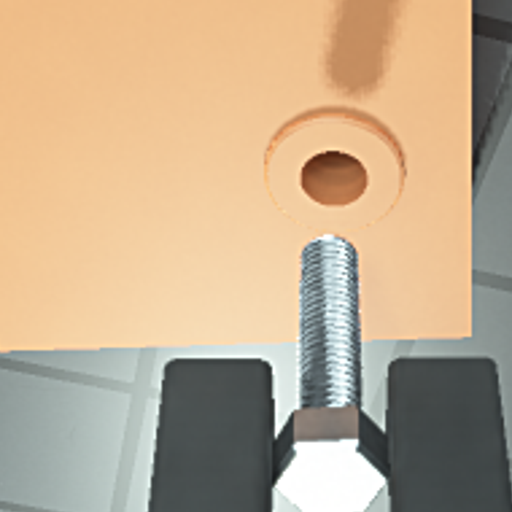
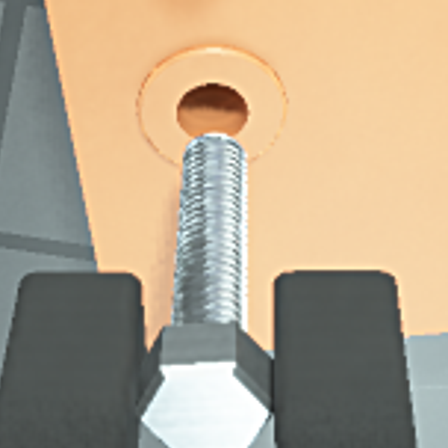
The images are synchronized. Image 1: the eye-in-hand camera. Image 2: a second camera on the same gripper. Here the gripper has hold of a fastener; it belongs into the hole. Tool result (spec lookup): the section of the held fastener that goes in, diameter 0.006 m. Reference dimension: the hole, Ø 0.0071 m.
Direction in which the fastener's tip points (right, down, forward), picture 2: [0.03, -0.50, 0.86]
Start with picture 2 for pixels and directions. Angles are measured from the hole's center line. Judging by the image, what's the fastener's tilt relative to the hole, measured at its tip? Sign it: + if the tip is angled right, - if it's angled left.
3°
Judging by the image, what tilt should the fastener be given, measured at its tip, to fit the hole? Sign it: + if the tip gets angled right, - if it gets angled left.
-3°
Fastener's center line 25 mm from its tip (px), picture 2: (206, 367)
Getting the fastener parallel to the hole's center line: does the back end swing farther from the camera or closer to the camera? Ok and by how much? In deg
Closer, 1°
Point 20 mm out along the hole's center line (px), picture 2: (218, 252)
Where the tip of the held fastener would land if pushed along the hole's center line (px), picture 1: (333, 195)
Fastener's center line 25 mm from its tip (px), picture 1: (330, 443)
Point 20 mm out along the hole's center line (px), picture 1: (324, 312)
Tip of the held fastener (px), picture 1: (329, 256)
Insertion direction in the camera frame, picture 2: [-0.02, -0.49, 0.87]
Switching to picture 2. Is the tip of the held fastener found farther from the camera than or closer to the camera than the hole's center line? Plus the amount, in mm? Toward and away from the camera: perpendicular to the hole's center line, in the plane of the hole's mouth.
Closer, 2.1 mm
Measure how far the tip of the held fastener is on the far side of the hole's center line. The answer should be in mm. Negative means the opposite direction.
-2.1
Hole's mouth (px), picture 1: (333, 179)
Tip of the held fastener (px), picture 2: (214, 157)
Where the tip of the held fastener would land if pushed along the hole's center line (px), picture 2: (212, 95)
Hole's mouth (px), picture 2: (212, 113)
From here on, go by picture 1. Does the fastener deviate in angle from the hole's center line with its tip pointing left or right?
Left
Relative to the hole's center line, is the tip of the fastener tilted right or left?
Left
